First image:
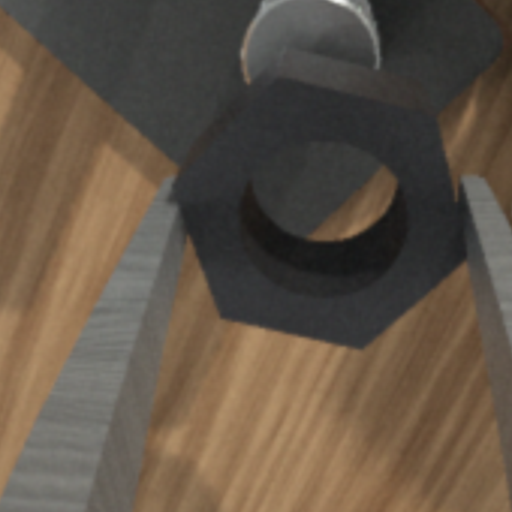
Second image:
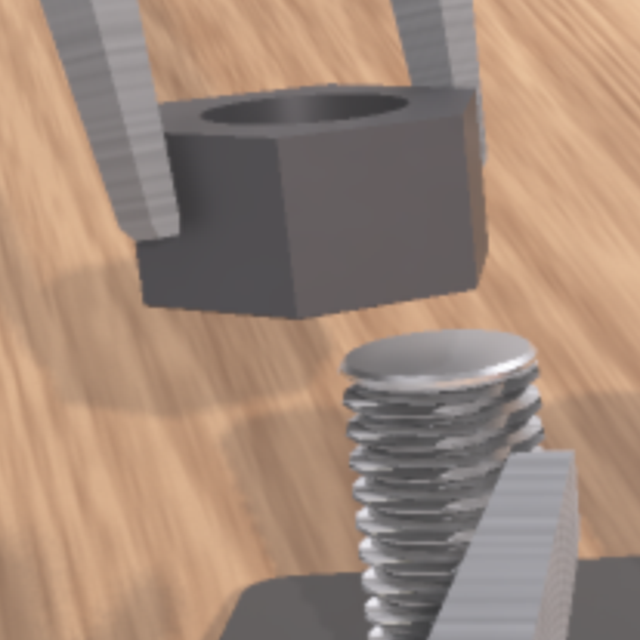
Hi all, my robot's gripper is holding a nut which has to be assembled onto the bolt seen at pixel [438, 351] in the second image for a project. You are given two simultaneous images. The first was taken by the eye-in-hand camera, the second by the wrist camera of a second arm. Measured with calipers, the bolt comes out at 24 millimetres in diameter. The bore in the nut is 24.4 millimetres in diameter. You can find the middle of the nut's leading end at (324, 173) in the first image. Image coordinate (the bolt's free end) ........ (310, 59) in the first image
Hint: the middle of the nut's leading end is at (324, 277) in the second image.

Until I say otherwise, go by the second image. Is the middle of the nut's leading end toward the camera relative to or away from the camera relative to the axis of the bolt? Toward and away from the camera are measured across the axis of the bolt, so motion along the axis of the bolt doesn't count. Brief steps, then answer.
The second image: leading end at (324, 277), bolt at (438, 351)
The first image: leading end at (324, 173), bolt at (310, 59)
Let g be the gap along the axis, d the offset away from the second image's camera, and s the offset to the right in the second image
s ≈ -12.4 mm
In the second image it looks 10.0 mm out along the axis: 0.97 g + 0.24 d + 0.01 s = 10.0
In the first image it looks 18.4 mm out along the axis: 0.21 g + 0.84 d - 0.5 s = 18.4
Solving: g = 7.3 mm, d = 12.7 mm
Final answer: away
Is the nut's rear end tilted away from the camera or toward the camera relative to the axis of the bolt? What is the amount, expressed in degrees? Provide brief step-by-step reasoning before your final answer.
If it were straight, the nut would be seen about 78° from end-on
It's seen about 78° from end-on
Its rear end leans 78 - 78 = 0°
Final answer: 0°
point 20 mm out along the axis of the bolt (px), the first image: (307, 88)
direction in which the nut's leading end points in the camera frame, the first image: [0.00, -0.38, 0.92]
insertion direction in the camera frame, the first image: [0.00, -0.38, 0.92]
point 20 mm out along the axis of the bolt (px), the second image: (422, 183)
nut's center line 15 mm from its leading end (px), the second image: (310, 154)
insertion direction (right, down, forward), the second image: [0.04, 0.94, 0.33]
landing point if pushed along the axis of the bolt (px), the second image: (330, 335)
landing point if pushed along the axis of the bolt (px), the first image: (324, 159)
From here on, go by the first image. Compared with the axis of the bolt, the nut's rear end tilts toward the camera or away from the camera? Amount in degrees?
0°
